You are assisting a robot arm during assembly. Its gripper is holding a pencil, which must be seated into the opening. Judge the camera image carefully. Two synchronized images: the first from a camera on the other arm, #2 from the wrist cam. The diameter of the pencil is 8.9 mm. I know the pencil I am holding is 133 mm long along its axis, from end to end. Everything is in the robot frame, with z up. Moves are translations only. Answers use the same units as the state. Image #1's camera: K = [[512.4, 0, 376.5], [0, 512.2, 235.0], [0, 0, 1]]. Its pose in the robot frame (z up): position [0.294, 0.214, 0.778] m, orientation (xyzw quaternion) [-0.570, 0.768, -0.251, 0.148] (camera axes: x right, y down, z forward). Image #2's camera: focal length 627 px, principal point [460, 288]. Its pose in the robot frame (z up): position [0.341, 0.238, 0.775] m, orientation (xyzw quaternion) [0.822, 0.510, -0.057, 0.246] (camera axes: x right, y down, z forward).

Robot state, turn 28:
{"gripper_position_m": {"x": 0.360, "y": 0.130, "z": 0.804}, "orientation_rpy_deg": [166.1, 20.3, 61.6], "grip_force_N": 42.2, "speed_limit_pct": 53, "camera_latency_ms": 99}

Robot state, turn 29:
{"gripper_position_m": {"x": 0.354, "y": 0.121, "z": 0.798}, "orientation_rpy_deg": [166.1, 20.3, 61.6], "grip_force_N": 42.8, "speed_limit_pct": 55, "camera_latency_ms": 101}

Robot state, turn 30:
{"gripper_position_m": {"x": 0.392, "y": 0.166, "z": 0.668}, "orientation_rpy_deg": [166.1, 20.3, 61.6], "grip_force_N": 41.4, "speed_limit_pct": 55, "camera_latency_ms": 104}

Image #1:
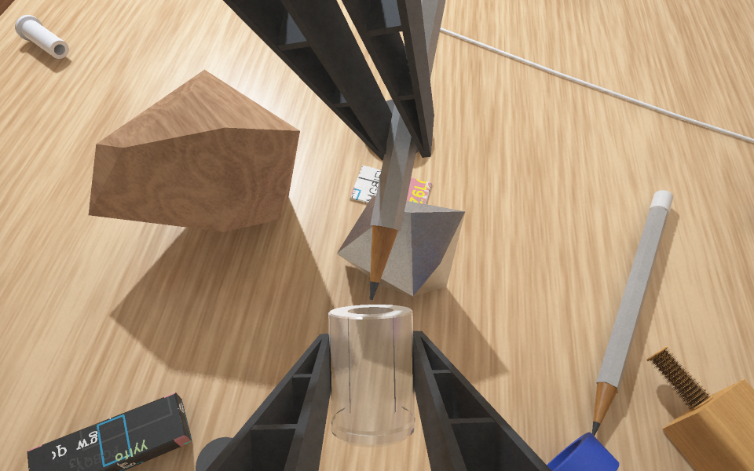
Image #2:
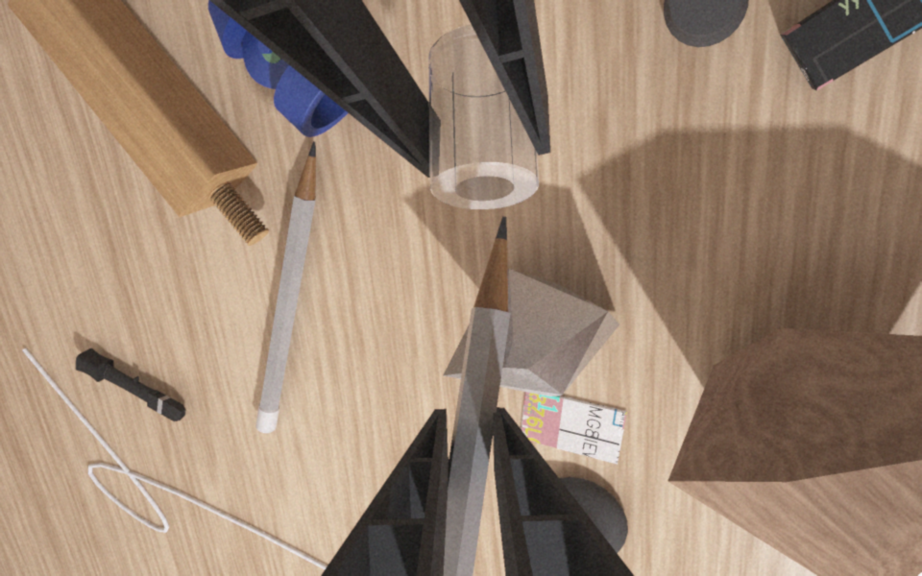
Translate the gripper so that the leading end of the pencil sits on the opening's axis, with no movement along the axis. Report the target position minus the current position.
{"x": -0.007, "y": 0.003, "z": 0.011}
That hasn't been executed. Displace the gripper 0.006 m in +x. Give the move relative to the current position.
{"x": 0.006, "y": 0.000, "z": 0.000}
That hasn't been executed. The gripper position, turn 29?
{"x": 0.354, "y": 0.121, "z": 0.798}
